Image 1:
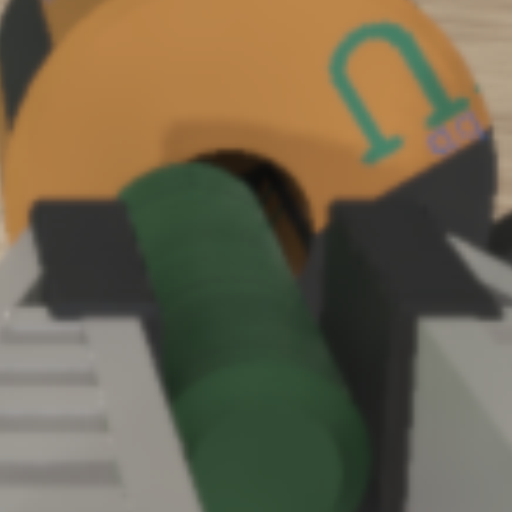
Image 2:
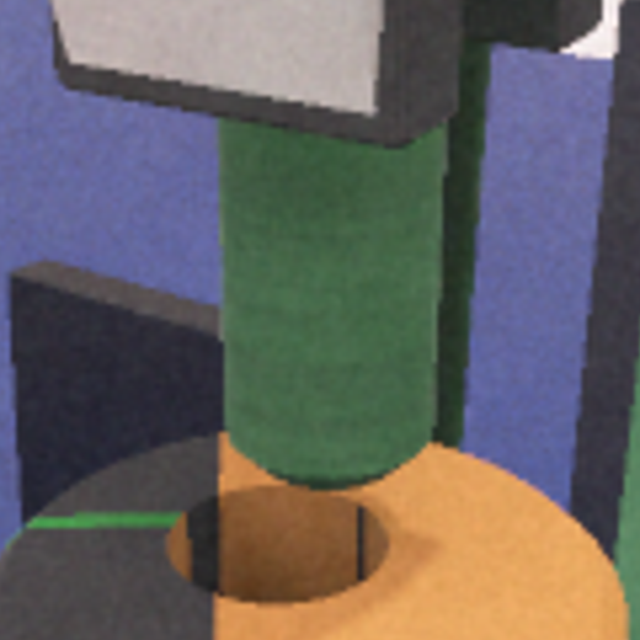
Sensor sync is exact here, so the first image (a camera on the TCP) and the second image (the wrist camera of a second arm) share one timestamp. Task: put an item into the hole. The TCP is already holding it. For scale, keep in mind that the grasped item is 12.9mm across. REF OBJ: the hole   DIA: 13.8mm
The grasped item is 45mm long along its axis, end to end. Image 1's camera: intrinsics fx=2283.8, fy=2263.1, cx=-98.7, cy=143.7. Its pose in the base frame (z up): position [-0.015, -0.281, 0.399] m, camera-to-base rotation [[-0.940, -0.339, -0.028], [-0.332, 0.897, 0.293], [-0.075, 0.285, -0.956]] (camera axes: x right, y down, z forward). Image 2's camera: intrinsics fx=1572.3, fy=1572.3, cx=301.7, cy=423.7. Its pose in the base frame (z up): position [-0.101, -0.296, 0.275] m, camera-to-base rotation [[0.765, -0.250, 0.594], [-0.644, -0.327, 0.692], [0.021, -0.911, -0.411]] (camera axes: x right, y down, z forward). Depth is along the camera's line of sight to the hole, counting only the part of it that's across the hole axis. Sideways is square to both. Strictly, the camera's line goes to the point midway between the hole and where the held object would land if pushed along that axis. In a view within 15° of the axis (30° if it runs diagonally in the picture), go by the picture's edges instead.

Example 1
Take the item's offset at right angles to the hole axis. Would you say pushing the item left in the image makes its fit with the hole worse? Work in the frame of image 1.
Yes

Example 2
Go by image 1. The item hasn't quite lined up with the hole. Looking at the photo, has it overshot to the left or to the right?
It has overshot to the left.

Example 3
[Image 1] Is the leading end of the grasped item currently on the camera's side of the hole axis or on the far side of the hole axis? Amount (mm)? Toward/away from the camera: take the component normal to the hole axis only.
Camera's side, 2.8 mm

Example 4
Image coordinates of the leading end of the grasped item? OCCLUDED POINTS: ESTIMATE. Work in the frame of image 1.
[179, 235]

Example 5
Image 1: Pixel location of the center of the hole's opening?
[226, 232]

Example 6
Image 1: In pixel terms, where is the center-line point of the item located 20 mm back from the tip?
[211, 326]

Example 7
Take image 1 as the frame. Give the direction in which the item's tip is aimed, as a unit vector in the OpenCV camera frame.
[0.01, -0.27, 0.96]

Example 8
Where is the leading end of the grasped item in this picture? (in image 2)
[328, 455]

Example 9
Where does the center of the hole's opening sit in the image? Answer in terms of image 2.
[278, 541]

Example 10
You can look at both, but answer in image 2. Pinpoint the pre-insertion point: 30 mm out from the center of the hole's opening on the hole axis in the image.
[273, 63]

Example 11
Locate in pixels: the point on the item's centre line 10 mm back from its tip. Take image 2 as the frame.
[329, 308]

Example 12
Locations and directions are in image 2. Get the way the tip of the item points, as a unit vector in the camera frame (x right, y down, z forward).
[0.00, 0.88, 0.47]

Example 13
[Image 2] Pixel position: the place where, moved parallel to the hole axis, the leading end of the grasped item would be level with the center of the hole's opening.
[328, 515]

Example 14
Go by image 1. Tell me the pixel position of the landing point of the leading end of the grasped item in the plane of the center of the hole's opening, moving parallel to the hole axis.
[173, 217]
